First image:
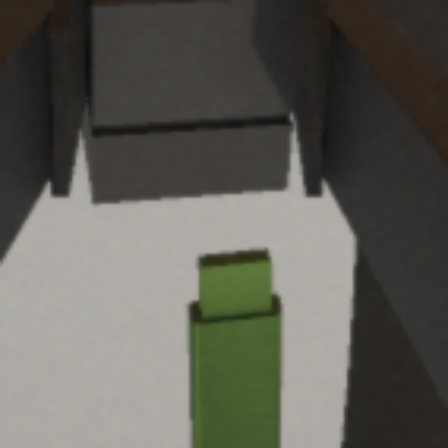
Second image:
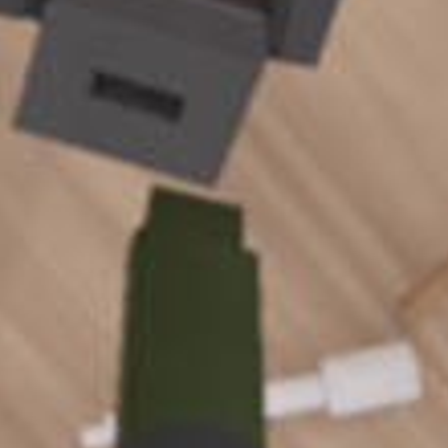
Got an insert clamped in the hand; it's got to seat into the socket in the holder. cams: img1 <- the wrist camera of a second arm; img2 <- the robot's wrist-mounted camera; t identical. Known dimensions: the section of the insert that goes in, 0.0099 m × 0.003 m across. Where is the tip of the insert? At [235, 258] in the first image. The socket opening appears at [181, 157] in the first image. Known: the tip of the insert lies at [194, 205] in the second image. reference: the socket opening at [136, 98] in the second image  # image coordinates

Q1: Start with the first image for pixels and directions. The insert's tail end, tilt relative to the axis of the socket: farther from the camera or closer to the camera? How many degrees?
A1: 0°
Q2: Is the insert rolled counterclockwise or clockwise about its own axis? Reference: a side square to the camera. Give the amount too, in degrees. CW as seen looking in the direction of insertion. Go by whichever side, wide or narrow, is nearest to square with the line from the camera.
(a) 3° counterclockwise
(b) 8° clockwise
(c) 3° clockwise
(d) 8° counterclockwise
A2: b
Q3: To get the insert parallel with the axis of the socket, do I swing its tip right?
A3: yes
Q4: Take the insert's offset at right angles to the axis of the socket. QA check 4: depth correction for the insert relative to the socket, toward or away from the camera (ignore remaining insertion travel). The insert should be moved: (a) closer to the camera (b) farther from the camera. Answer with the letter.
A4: a
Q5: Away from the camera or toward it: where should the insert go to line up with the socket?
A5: Toward it
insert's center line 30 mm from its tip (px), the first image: [235, 419]
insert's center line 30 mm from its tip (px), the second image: [191, 399]
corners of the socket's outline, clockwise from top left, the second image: [95, 70], [186, 99], [175, 125], [86, 97]
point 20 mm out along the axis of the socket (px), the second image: [119, 199]
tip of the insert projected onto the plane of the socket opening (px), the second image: [202, 118]
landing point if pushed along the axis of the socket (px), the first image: [241, 153]
